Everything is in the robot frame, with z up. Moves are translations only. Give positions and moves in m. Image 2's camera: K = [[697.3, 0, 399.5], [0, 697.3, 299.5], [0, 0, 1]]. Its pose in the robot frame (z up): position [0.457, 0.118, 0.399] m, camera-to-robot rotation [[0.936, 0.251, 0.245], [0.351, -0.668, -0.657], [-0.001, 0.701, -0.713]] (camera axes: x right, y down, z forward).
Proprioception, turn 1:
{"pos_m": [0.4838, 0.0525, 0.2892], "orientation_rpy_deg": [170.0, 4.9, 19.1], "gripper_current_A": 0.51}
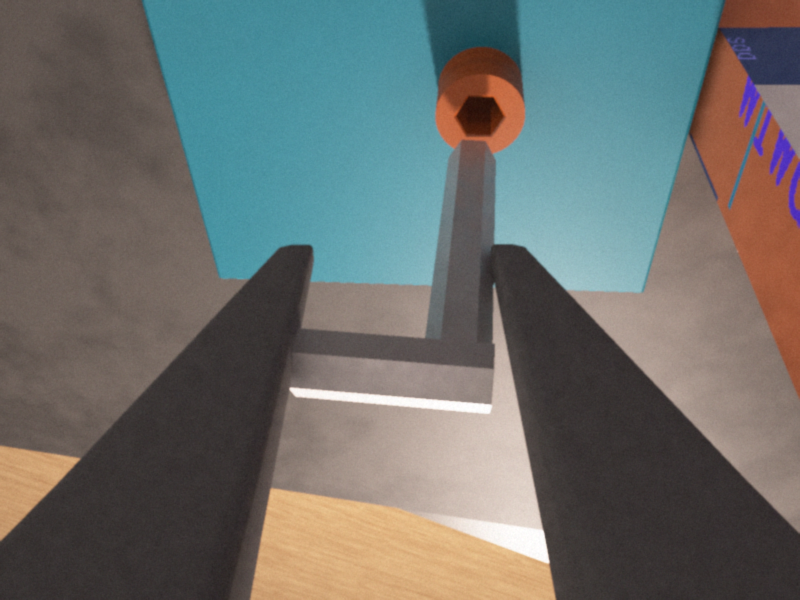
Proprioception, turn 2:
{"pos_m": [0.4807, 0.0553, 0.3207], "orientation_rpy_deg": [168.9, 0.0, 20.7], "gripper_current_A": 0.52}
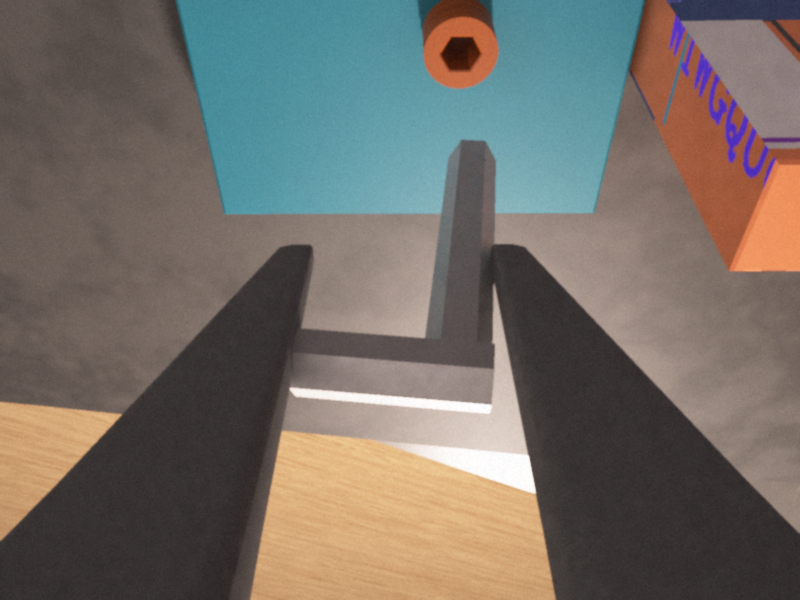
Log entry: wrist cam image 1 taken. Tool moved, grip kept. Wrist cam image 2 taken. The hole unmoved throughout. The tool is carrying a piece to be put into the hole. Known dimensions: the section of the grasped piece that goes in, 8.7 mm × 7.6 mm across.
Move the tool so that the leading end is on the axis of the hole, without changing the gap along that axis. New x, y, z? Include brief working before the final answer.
Now at [0.4807, 0.0553, 0.3207]
Move by [-0.0008, 0.0023, 0.0000]
x: 0.4807 - 0.0008 = 0.4799
y: 0.0553 + 0.0023 = 0.0576
z: 0.3207 + 0.0000 = 0.3207
Final answer: [0.4799, 0.0576, 0.3207]
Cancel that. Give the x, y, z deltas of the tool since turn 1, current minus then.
[-0.0031, 0.0028, 0.0315]
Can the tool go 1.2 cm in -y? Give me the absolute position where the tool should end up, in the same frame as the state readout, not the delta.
[0.4807, 0.0433, 0.3207]
